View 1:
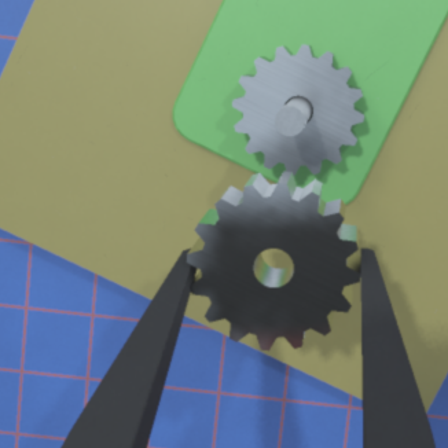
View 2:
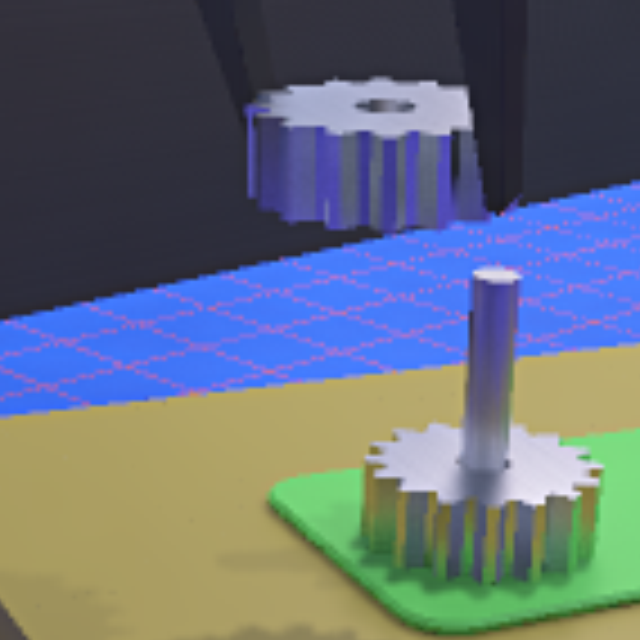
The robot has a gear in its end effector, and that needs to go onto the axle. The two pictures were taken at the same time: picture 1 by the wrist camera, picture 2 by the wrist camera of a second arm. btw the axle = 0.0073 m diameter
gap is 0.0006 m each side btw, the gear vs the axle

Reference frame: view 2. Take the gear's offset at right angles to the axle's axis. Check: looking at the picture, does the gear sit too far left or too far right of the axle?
Too far left
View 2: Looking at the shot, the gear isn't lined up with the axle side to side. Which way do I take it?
Right
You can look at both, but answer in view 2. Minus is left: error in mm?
-17 mm
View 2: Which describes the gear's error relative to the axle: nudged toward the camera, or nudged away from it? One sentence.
It's nudged toward the camera.
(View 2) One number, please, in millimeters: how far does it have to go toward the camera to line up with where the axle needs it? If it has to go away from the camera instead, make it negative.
-22 mm
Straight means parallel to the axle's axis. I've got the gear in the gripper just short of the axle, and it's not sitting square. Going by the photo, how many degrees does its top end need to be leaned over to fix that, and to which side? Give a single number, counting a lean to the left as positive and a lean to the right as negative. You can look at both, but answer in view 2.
-2°
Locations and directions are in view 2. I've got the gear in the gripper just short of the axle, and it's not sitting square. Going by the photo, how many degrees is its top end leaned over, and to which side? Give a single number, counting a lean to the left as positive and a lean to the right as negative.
2°
